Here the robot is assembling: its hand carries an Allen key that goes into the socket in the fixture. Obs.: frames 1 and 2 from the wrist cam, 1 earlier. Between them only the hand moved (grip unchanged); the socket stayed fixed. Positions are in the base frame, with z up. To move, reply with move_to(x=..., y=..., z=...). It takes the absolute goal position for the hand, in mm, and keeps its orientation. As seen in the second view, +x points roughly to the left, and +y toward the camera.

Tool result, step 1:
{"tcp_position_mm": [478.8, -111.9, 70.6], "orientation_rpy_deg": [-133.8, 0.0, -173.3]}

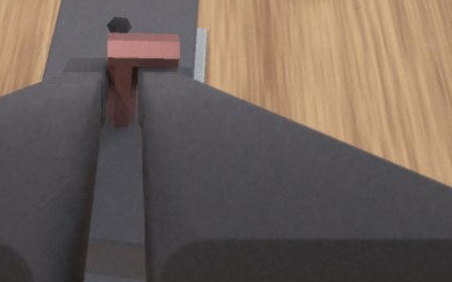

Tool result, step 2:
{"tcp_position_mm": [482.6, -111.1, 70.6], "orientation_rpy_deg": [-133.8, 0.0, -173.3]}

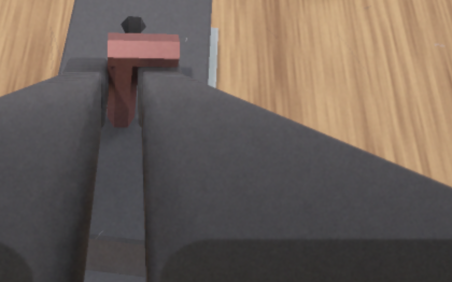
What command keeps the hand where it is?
move_to(x=482.6, y=-111.1, z=70.6)
